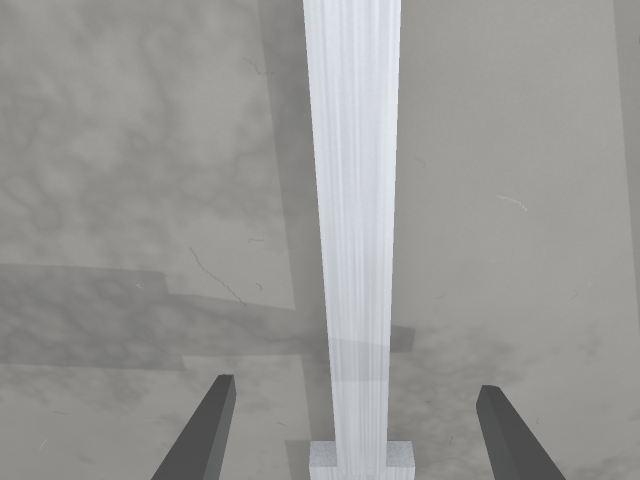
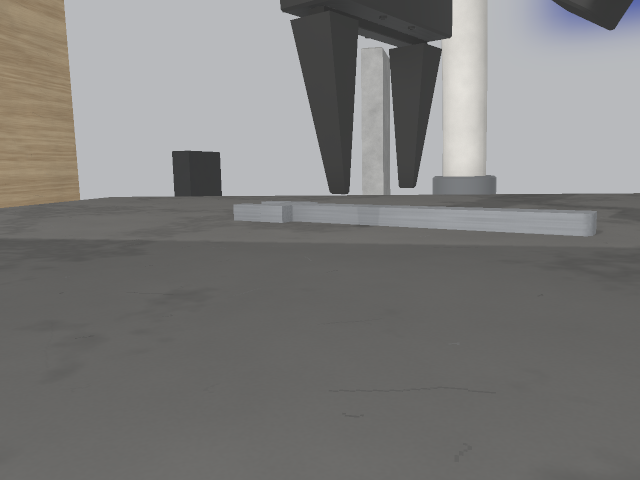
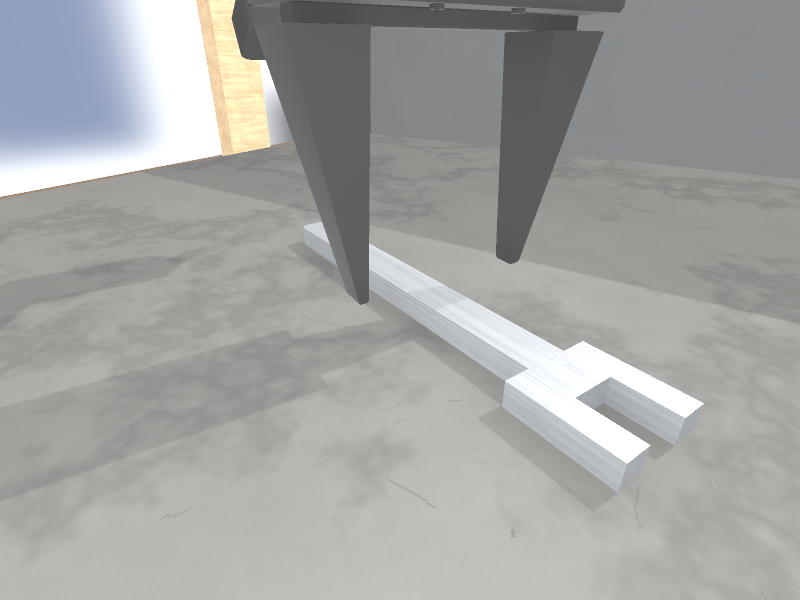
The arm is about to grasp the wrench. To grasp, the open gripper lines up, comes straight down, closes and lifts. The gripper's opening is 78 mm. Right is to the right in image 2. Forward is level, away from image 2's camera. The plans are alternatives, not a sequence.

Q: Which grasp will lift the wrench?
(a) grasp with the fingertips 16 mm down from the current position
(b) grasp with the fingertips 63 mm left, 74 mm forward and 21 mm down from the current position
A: (a)
